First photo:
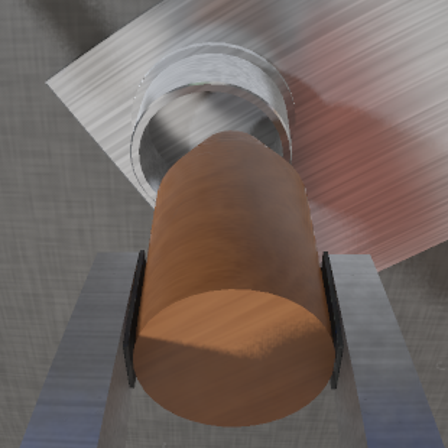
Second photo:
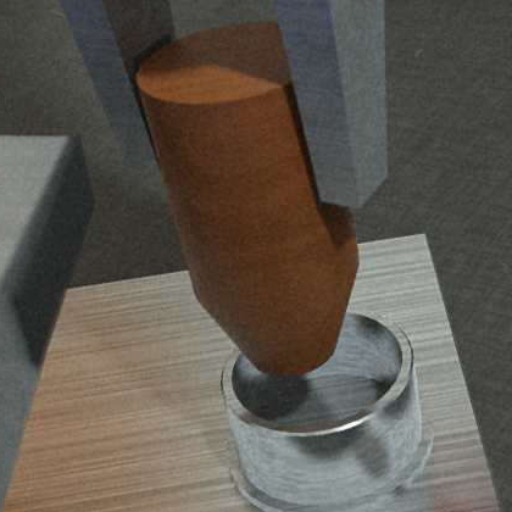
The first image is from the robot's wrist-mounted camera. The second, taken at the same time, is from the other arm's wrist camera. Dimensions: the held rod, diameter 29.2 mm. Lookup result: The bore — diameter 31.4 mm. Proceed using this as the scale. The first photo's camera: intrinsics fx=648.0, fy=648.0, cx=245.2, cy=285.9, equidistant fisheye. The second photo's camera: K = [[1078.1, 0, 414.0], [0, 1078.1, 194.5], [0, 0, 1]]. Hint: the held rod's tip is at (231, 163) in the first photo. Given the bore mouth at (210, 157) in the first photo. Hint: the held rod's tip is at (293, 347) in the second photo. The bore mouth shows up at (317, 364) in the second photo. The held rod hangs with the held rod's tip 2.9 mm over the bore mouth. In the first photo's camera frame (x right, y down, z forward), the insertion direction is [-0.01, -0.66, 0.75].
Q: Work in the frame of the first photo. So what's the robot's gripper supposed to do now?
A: Shift the held rod 4.5 mm to the left. Then guide it straight in.
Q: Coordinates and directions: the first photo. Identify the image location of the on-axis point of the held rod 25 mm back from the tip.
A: (232, 231)
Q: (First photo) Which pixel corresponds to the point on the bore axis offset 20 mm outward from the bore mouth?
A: (207, 208)
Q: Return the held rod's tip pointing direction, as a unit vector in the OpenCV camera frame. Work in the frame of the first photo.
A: [-0.02, -0.65, 0.76]
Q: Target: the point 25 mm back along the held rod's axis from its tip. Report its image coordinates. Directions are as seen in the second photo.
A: (268, 234)
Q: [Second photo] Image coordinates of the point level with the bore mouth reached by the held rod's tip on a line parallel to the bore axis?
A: (295, 359)
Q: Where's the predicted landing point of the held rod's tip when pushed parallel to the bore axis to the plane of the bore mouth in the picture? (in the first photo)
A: (231, 157)
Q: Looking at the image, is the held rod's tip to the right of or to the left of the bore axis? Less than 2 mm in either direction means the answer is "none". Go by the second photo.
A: Left
